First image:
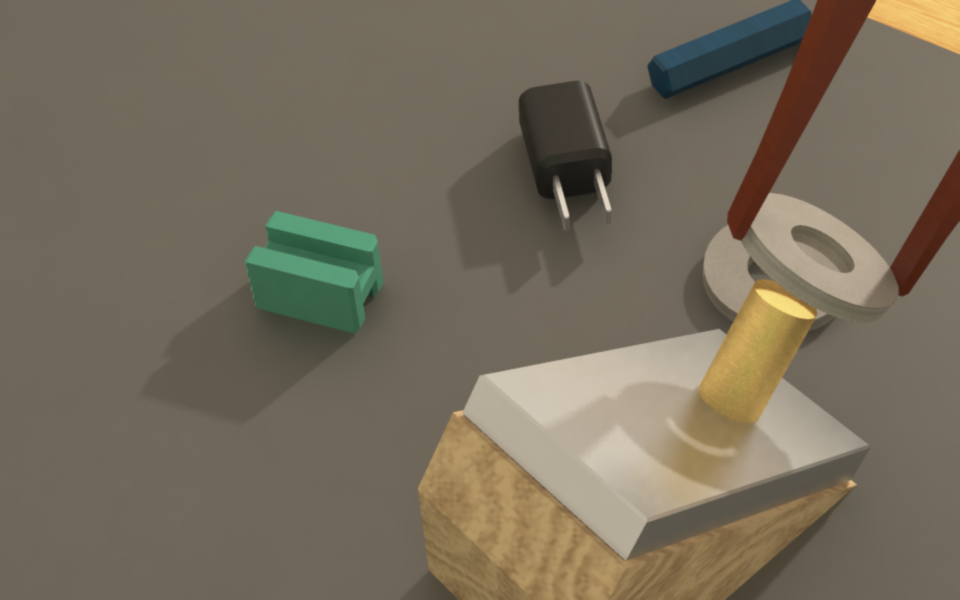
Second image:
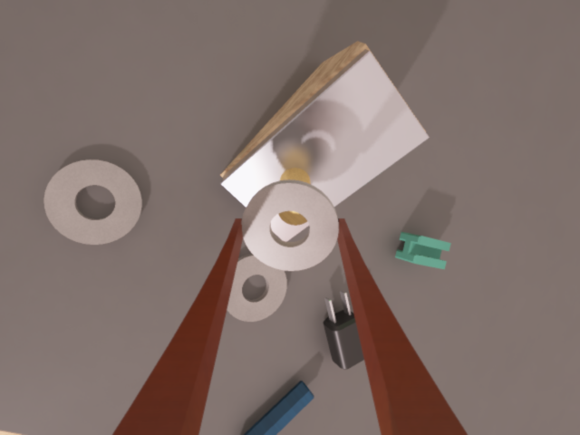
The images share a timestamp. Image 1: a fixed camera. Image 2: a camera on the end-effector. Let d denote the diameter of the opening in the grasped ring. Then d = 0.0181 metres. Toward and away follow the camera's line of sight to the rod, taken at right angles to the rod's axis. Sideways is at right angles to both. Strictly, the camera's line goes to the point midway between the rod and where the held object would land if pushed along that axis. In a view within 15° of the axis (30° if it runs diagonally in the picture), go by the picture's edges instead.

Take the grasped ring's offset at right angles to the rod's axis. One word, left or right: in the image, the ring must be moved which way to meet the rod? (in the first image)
left
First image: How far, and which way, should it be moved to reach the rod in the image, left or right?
2 mm left
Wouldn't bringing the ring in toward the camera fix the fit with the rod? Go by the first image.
Yes
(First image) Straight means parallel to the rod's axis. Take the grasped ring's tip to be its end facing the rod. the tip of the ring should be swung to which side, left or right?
right
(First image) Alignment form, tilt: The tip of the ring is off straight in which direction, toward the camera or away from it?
The tip is off straight by 4° away from the camera.
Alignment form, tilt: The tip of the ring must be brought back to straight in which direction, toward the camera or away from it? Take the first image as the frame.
The tip must be brought back 4° toward the camera.
